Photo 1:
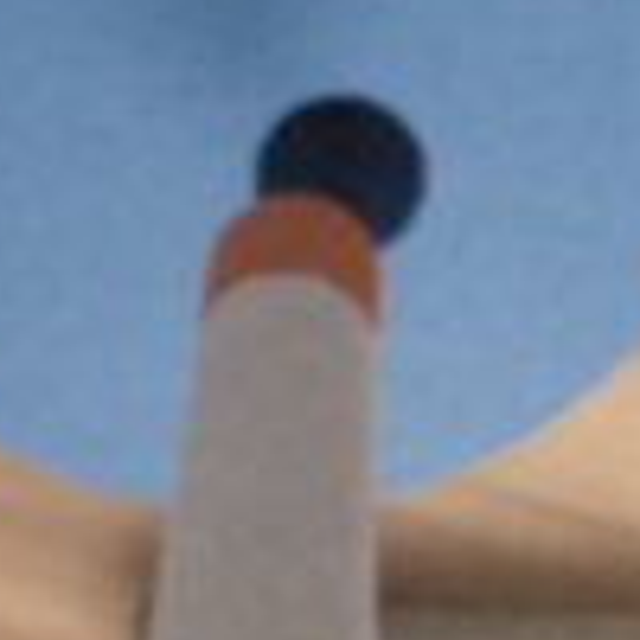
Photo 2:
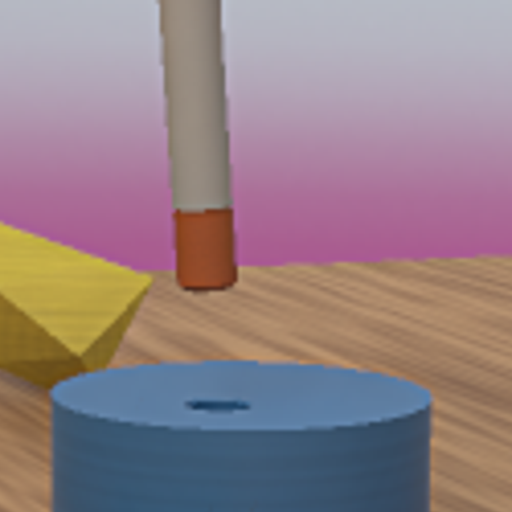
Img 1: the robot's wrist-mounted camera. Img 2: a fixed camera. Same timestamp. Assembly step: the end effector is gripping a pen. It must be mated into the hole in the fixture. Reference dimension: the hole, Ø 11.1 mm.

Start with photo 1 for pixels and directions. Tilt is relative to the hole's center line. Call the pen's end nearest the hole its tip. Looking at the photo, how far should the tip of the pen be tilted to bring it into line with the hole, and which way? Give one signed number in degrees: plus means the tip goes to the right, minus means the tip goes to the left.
-2.5°
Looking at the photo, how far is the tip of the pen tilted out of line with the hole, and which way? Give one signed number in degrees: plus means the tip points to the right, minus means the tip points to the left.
2.5°
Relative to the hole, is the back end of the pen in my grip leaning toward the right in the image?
No
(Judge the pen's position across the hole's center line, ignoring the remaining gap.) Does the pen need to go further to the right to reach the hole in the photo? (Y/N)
Y
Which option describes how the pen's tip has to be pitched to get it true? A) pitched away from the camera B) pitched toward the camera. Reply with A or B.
A
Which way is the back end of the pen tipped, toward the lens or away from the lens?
Away from the lens
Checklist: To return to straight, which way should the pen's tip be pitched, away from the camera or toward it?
The tip should be pitched 2.9° away from the camera.
